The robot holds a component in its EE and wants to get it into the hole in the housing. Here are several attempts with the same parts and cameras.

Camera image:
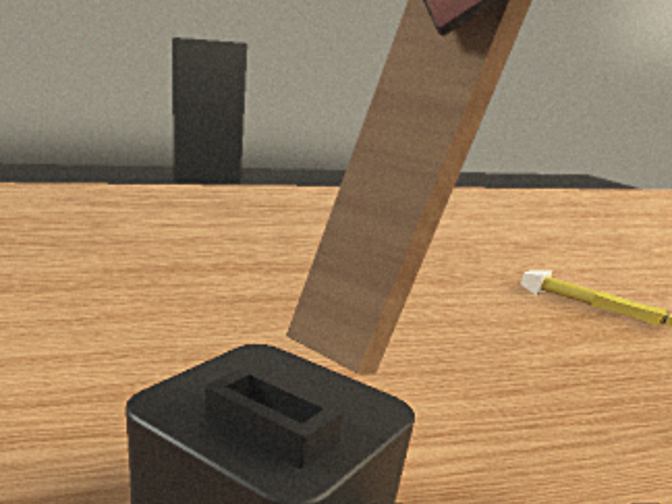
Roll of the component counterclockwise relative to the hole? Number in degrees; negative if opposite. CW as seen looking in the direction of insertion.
-8

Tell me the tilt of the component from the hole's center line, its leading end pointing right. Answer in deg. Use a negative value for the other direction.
-14

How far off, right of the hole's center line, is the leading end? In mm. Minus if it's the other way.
10

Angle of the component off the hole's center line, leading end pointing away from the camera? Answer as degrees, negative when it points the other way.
-15
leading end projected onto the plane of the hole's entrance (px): [322, 403]

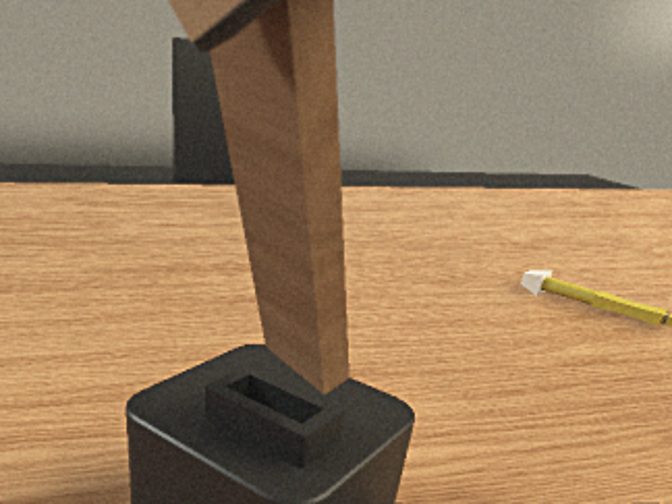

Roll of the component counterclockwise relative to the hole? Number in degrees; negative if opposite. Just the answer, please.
-14

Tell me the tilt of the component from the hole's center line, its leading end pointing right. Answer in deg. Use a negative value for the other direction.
10

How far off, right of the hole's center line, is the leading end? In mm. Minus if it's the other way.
6

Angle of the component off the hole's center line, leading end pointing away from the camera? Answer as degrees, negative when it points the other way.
19

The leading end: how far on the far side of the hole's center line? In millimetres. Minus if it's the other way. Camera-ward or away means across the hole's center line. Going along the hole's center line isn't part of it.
1
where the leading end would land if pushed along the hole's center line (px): [301, 397]

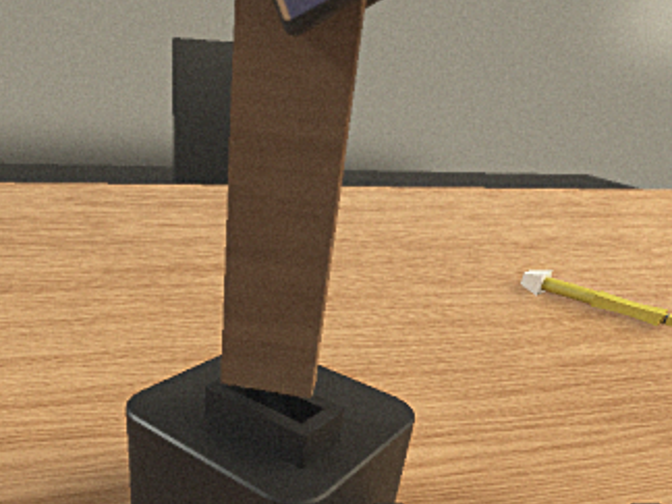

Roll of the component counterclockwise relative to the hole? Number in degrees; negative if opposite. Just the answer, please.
26

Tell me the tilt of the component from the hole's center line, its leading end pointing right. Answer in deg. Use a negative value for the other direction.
0

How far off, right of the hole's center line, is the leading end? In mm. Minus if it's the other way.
-1

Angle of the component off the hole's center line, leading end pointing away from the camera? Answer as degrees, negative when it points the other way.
0

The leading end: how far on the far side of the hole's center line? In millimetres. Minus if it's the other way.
1
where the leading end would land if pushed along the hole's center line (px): [267, 393]

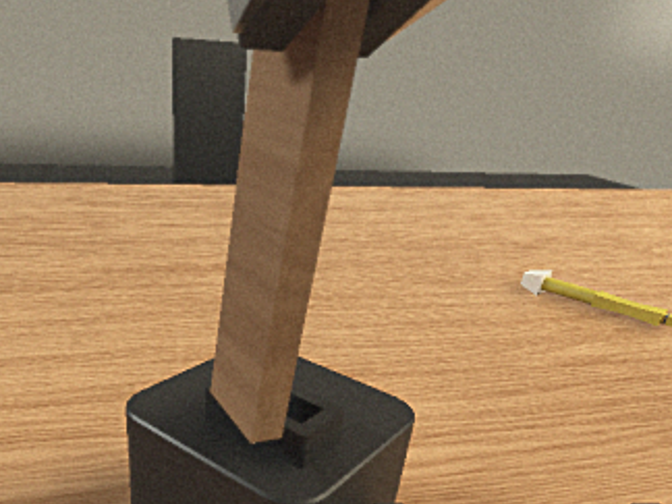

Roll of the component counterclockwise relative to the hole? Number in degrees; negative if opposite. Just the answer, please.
-23

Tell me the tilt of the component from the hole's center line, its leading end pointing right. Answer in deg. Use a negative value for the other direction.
-5

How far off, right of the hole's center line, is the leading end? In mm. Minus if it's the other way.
-6

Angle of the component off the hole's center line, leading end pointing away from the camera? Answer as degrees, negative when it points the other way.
-1

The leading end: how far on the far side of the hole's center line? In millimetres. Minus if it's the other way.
-9
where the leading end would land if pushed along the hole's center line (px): [243, 416]

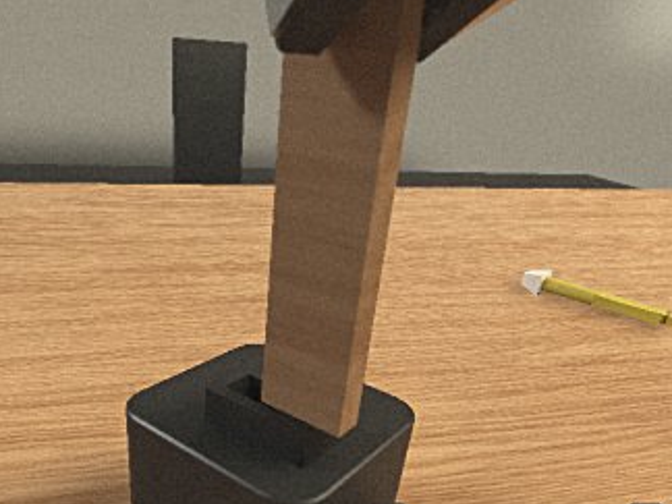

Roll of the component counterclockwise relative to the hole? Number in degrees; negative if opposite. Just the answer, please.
0

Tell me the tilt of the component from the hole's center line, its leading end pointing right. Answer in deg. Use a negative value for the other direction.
1

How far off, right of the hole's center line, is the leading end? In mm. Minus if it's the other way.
7

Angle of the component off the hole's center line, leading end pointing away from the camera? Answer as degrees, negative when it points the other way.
0

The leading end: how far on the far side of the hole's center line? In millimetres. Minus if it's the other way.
-5
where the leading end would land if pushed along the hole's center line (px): [307, 414]

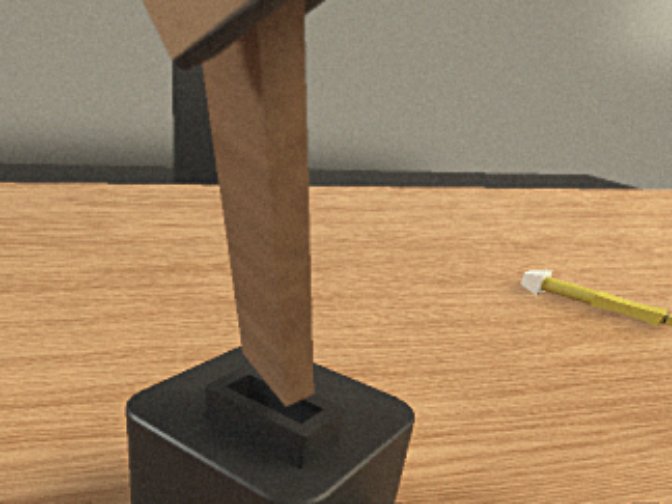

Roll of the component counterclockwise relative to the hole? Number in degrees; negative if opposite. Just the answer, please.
-22

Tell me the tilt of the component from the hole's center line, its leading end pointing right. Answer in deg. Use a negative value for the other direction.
7

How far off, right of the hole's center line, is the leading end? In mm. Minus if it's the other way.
0

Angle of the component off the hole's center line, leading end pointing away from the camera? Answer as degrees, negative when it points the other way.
16

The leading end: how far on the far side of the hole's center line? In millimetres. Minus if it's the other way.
3
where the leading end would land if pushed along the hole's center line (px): [275, 391]

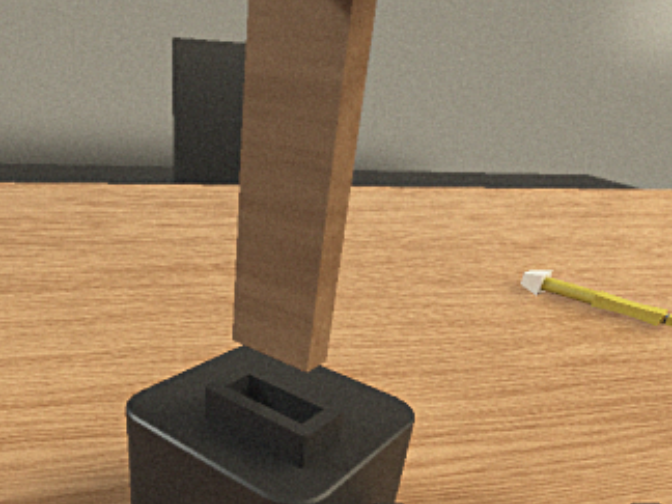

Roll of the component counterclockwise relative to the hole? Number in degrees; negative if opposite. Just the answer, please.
0

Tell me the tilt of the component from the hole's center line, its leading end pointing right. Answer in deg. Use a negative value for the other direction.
0

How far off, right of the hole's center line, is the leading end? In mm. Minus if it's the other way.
0

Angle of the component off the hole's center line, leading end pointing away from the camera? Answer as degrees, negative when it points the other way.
0

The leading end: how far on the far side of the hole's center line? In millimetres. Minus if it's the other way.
0
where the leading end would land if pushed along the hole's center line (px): [273, 397]

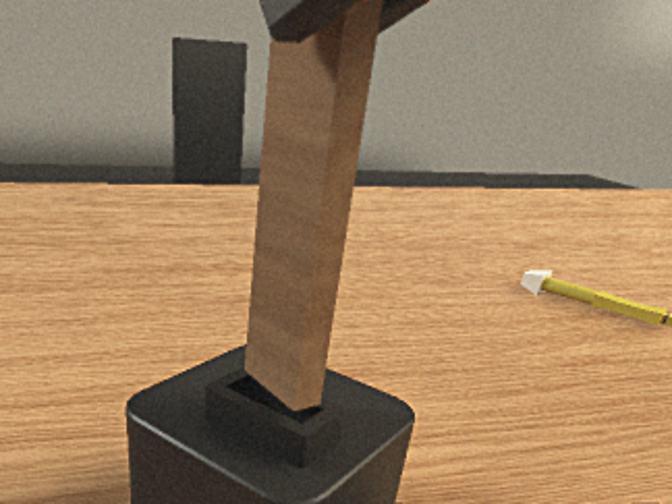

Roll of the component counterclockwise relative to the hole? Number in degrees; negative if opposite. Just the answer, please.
-19

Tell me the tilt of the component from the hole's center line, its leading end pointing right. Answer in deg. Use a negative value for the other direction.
-1

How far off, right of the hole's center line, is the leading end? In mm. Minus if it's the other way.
1

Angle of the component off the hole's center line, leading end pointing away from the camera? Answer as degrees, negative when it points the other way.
-1

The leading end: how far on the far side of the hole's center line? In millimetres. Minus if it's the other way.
2
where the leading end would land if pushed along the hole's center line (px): [279, 394]
